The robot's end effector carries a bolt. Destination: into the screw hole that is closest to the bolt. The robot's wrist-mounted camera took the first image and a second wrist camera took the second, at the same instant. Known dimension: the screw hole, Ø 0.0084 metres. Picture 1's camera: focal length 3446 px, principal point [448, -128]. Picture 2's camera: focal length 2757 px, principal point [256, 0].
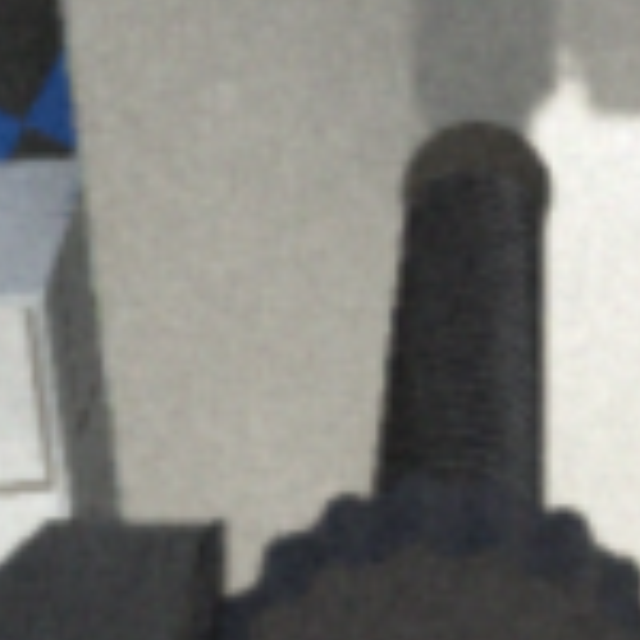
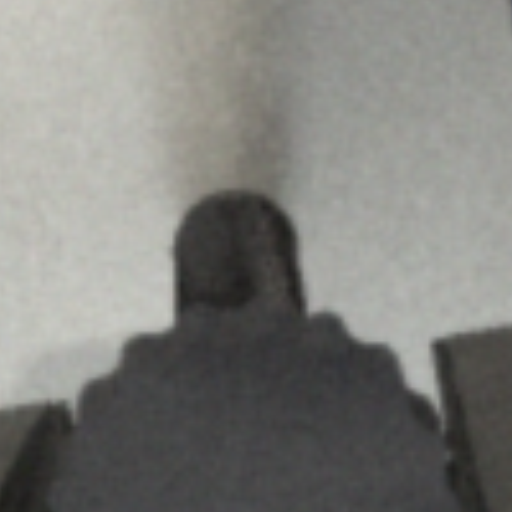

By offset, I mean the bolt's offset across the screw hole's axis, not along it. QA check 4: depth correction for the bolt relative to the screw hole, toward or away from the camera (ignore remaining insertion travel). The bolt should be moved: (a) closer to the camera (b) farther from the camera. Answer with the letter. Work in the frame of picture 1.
a
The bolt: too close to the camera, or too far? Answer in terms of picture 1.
Too far
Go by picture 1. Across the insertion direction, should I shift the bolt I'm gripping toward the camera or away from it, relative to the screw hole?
I should shift it toward the camera.
